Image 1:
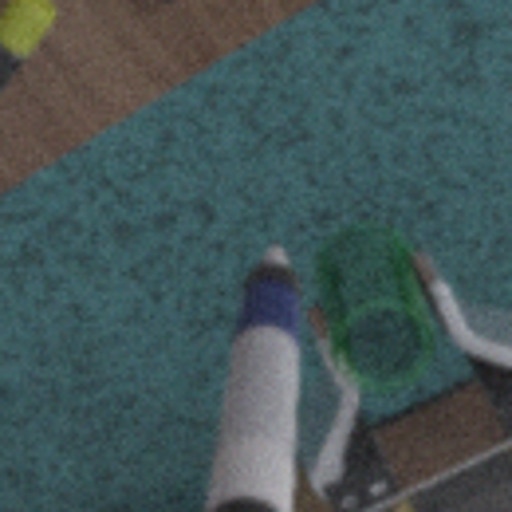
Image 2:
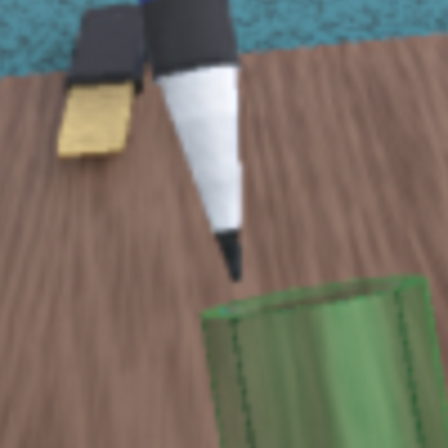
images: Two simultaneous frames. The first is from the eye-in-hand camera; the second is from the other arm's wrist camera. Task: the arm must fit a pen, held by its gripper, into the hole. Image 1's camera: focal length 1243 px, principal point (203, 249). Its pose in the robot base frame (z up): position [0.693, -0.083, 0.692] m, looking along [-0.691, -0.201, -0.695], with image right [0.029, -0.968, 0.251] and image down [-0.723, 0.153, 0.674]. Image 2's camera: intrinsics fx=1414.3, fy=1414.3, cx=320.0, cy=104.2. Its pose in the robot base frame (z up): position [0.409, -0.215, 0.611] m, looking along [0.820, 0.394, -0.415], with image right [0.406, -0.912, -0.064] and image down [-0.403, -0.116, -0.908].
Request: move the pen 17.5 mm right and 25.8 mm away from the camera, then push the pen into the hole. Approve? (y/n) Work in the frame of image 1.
No. Tilt the pen's tail end 3.0 degrees right and 2.5 degrees away from the camera, pivoting on its leading end. Then make that move, and guide it straight in.
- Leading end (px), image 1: (276, 242)
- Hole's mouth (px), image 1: (382, 347)
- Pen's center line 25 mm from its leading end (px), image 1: (271, 291)
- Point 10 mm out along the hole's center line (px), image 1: (388, 370)
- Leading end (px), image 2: (237, 281)
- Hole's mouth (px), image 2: (313, 295)
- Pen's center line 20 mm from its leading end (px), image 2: (204, 108)
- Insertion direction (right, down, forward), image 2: [0.16, 0.99, -0.04]
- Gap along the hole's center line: 0.2 mm
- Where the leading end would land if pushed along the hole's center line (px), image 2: (237, 283)
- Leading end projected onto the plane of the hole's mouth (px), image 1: (276, 242)
